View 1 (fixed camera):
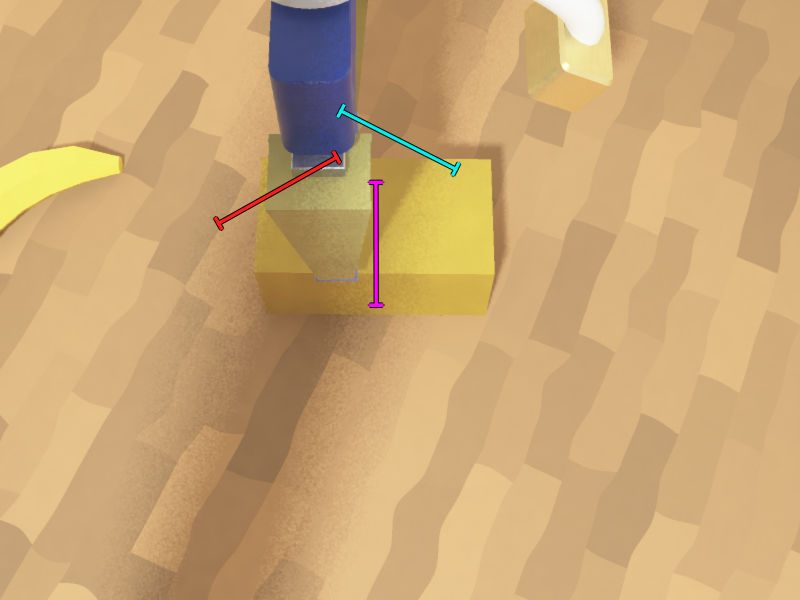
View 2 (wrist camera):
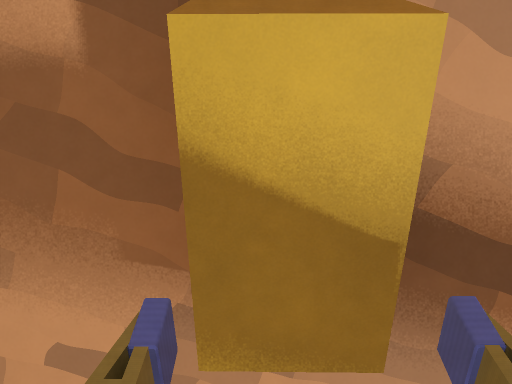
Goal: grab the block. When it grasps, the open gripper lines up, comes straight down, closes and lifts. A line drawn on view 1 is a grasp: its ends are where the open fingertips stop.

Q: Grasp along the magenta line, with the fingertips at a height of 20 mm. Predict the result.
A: It's held firmly, and lifts cleanly.
